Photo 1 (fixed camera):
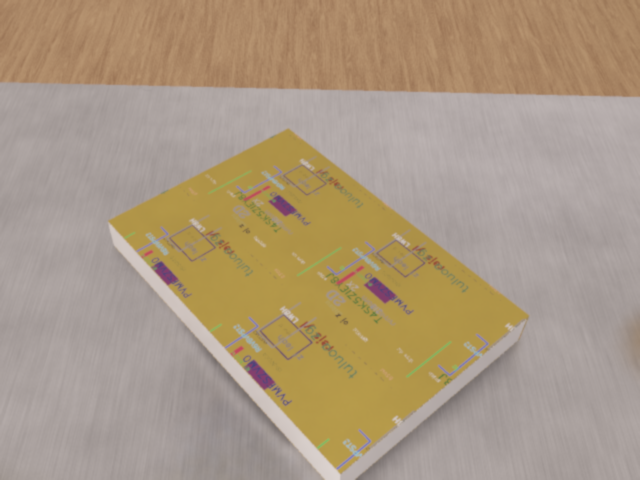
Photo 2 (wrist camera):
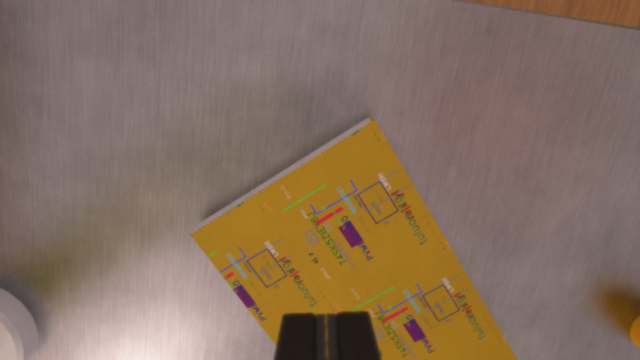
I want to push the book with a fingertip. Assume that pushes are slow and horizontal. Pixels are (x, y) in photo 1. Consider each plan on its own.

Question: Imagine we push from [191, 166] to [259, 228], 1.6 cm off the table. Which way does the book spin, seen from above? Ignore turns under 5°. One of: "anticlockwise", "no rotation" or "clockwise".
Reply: no rotation

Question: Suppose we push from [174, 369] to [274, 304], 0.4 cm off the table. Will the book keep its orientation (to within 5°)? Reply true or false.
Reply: true

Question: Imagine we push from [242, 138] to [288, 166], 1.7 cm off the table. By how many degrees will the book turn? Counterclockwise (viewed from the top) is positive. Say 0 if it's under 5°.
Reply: -9

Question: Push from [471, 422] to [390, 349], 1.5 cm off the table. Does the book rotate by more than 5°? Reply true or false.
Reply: false

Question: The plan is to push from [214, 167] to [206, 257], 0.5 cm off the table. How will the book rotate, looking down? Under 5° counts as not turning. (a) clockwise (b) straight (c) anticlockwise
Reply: c

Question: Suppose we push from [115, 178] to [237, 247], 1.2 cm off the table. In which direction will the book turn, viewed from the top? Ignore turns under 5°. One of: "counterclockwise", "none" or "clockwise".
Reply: none

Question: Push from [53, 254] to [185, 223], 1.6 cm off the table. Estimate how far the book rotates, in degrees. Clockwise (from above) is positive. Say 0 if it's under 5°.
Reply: 18

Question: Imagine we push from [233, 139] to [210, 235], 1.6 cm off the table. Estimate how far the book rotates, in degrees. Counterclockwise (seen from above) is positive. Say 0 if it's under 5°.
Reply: 19

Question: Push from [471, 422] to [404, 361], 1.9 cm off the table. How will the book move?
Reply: It slides along with almost no turn.

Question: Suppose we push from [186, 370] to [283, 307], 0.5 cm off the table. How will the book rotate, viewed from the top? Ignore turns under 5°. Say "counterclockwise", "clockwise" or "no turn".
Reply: no turn
